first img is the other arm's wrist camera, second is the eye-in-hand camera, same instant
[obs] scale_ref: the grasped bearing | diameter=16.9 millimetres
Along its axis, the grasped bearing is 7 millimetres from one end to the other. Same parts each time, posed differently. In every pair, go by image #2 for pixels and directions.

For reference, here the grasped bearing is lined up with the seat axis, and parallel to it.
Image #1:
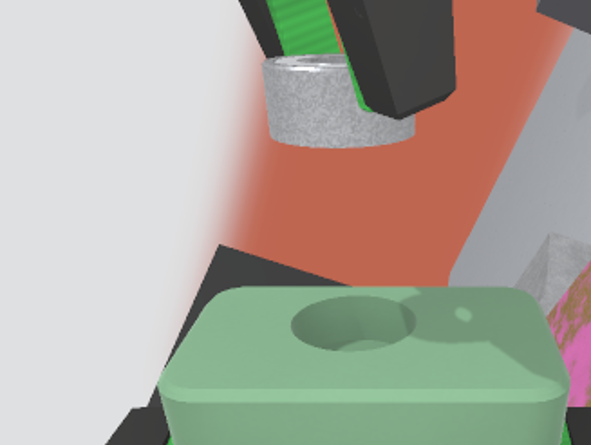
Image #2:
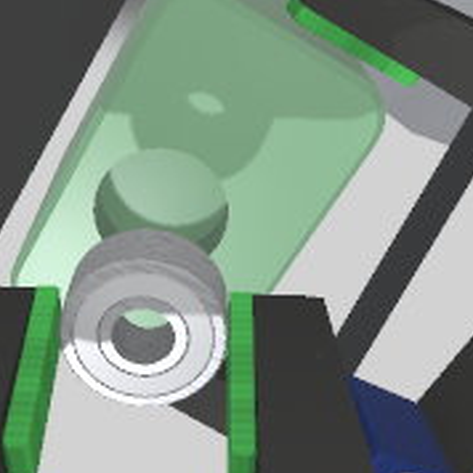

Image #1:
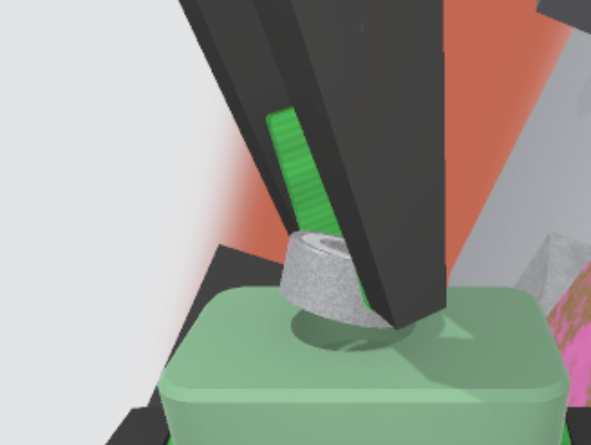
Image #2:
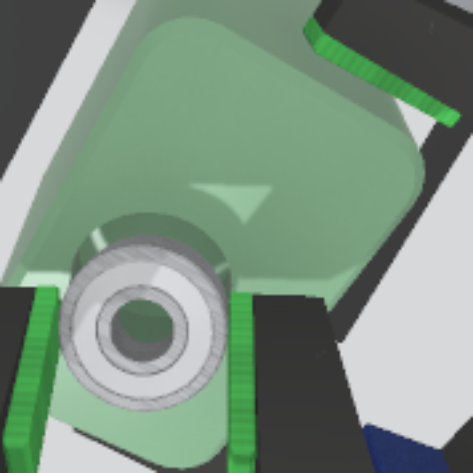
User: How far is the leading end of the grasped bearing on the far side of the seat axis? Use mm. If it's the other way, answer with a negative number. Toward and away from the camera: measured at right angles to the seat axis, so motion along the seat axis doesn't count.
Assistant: 2

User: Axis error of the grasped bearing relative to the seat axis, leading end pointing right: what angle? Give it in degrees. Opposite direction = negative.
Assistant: 4

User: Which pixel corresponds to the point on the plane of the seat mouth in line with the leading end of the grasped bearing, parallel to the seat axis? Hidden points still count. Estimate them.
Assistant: [150, 298]

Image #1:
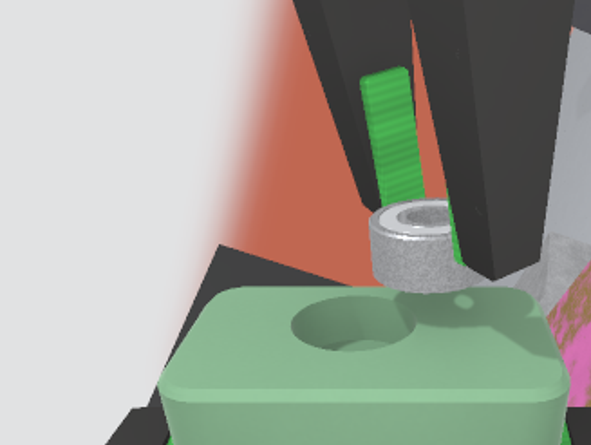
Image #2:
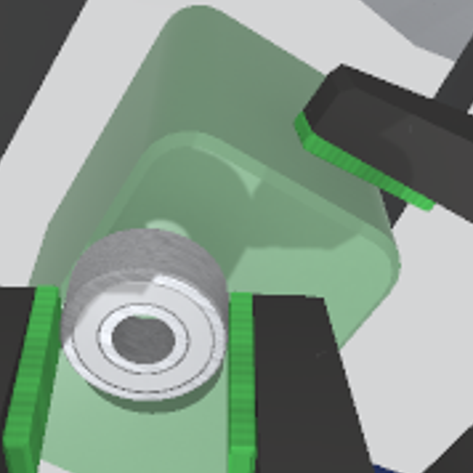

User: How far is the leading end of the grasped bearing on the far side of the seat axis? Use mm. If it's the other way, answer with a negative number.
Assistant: -12

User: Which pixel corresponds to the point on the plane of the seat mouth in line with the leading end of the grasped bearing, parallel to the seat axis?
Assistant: [151, 268]
